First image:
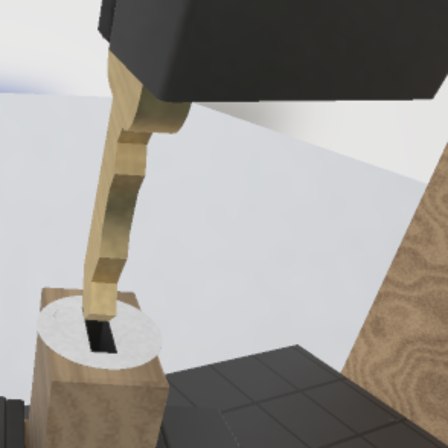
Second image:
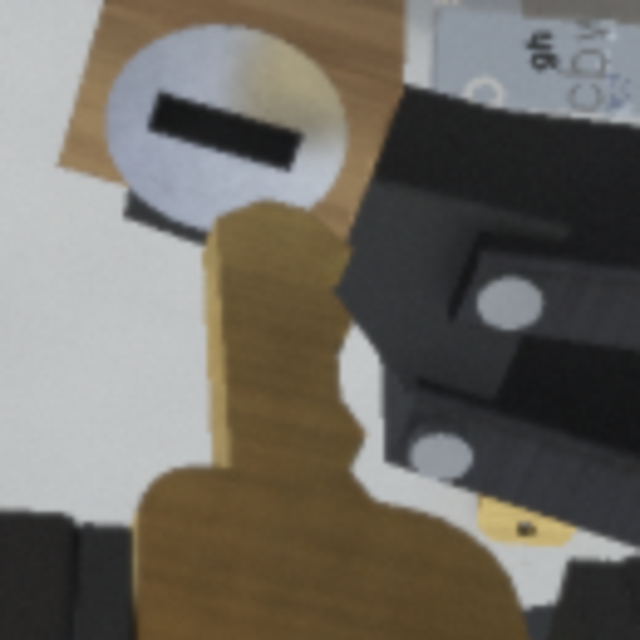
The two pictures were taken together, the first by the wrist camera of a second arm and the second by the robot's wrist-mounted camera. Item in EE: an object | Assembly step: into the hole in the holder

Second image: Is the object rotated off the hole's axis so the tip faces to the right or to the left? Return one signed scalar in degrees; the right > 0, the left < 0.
-7.6
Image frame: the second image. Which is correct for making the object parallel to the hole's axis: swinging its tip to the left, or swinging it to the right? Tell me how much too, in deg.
right, 7.6°
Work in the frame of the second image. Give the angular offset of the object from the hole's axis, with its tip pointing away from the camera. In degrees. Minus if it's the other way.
-0.9
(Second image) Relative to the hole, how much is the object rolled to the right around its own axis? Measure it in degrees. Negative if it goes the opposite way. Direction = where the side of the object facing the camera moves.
1.6
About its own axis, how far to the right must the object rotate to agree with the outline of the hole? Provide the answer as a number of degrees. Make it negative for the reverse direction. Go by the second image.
-1.6
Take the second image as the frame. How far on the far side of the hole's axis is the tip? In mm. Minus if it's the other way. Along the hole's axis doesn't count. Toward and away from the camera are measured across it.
2.3
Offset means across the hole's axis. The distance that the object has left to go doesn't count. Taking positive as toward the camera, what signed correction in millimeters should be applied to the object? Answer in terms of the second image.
+2.3 mm
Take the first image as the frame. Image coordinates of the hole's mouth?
[98, 329]
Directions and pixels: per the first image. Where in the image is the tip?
[95, 312]
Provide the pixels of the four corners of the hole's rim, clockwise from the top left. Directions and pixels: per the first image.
[81, 307], [105, 308], [117, 354], [90, 352]
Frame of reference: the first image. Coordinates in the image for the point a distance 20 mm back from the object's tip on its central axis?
[128, 146]
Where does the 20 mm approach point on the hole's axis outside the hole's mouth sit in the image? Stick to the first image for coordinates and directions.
[123, 172]
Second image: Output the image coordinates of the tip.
[279, 221]
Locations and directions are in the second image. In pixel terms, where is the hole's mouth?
[224, 131]
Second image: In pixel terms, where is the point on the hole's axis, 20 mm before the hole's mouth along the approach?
[189, 332]
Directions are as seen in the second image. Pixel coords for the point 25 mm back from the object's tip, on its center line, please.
[312, 531]
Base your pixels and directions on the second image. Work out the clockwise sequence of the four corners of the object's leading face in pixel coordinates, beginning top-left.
[264, 198], [308, 208], [293, 243], [251, 233]
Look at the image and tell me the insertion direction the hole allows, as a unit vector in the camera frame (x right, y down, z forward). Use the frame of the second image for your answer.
[0.17, -0.47, 0.87]
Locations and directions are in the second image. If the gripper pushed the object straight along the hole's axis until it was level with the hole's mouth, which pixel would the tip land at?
[285, 172]
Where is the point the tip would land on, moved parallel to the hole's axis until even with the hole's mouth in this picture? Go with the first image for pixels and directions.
[89, 350]
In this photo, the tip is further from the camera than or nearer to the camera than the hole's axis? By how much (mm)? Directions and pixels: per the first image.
nearer, 4.6 mm
